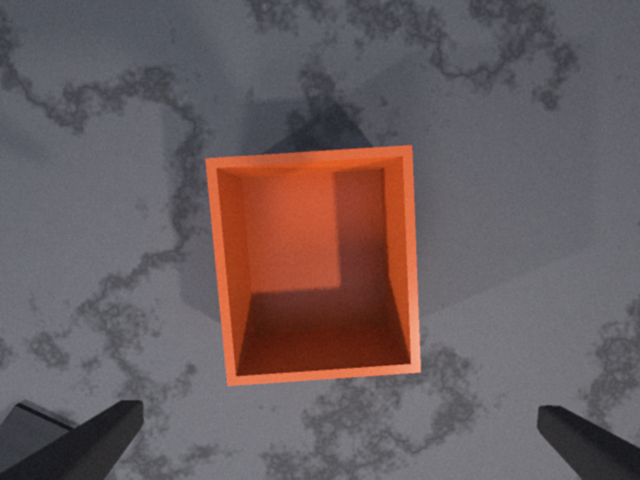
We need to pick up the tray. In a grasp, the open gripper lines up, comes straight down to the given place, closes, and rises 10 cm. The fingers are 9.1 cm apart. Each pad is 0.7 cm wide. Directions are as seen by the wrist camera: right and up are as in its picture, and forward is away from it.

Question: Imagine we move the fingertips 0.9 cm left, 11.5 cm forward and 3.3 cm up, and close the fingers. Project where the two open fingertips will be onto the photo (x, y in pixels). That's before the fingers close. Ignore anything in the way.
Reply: (233, 251) and (391, 255)

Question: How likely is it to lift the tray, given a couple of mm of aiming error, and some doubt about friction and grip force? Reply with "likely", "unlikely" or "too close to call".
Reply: too close to call

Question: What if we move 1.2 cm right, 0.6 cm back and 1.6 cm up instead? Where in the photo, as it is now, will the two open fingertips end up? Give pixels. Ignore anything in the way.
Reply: (182, 354) and (610, 360)

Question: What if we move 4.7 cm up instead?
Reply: (143, 206) and (537, 215)

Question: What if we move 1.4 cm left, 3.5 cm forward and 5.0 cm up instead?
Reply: (156, 208) and (427, 214)

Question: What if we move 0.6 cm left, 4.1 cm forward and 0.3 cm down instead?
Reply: (187, 361) and (444, 364)

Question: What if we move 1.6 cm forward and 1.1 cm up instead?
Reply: (174, 341) and (500, 346)

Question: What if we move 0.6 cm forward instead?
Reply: (156, 400) and (522, 404)

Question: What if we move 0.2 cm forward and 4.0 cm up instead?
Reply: (149, 237) and (530, 245)

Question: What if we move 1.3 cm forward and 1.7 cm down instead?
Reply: (169, 450) and (507, 454)
